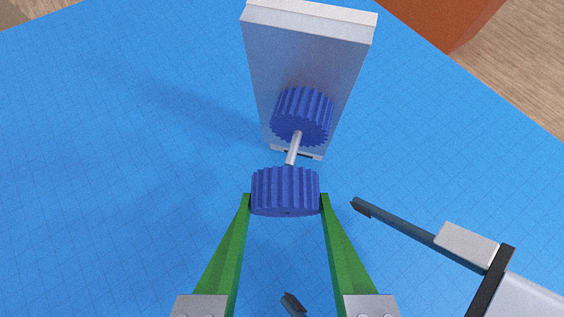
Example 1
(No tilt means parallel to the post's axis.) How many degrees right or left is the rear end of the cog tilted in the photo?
15° right.
